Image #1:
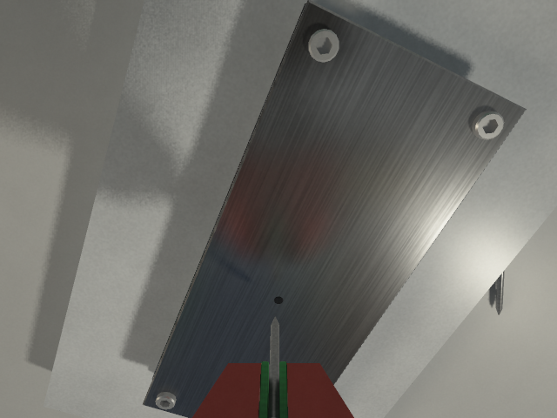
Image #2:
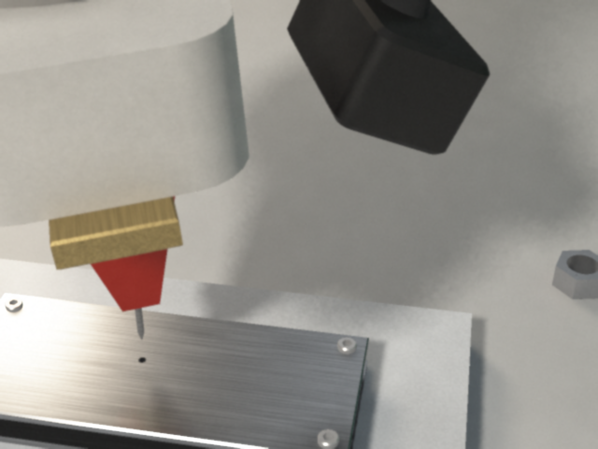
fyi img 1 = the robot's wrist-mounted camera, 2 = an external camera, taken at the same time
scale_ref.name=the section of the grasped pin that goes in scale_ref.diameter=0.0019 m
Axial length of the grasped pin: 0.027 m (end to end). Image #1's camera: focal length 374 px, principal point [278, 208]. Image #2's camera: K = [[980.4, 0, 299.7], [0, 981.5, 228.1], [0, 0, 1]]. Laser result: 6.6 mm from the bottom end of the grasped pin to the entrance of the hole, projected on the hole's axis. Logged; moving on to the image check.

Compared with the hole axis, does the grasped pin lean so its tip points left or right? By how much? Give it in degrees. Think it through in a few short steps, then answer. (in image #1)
Tip at [275, 317]
20 mm back along its center line: [274, 395]
If it were straight, that would be at [274, 395]
The difference has a component of 0.0 px left
At about 5.76 px/mm, that's 0.0 / 5.76 = 0.0 mm
Its back end leans asin(0.0 / 20) = 0° that way
Final answer: 0°
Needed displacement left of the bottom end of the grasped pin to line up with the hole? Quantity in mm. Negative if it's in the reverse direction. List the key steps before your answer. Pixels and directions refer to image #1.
Tip at [275, 317], hole at [278, 300]
Gap along the axis ≈ 6.6 mm
Pushed straight in, it lands at [275, 298]
Its miss has a component of 3.1 px left
Scale that way ≈ 4.2 px/mm
Offset = 3.1 / 4.2 = 0.7 mm
Final answer: -0.7
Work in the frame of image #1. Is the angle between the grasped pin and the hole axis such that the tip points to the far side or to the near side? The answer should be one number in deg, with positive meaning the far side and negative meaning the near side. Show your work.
If it were straight, the grasped pin would be seen about 41° from end-on
It's seen about 41° from end-on
Its back end leans 41 - 41 = 0°
Final answer: 0
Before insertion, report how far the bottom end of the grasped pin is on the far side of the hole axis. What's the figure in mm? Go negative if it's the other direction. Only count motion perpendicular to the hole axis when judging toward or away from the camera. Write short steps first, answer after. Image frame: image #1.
Image #1: tip at [275, 317], hole at [278, 300]
Image #2: tip at [141, 339], hole at [142, 359]
Let g be the gap along the axis, d the offset away from image #1's camera, and s the offset to the right in image #1
s ≈ -0.7 mm
In image #1 it looks 3.6 mm out along the axis: 0.62 g + 0.78 d + 0.01 s = 3.6
In image #2 it looks 0.5 mm across the axis (right is positive): -1.0 d + 0.02 s = 0.5
Solving: g = 6.5 mm, d = -0.5 mm
Final answer: -0.5
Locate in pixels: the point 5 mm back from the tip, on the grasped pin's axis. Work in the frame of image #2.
[140, 325]
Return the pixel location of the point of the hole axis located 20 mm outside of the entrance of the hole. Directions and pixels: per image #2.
[135, 303]
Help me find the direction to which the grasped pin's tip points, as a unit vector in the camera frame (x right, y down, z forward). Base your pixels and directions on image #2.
[-0.01, 0.82, 0.58]
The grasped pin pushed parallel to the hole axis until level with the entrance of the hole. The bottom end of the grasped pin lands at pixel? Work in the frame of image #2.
[144, 357]
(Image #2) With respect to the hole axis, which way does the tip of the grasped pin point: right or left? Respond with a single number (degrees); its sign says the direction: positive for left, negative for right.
0
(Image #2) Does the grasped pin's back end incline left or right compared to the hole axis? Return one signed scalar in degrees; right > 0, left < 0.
0
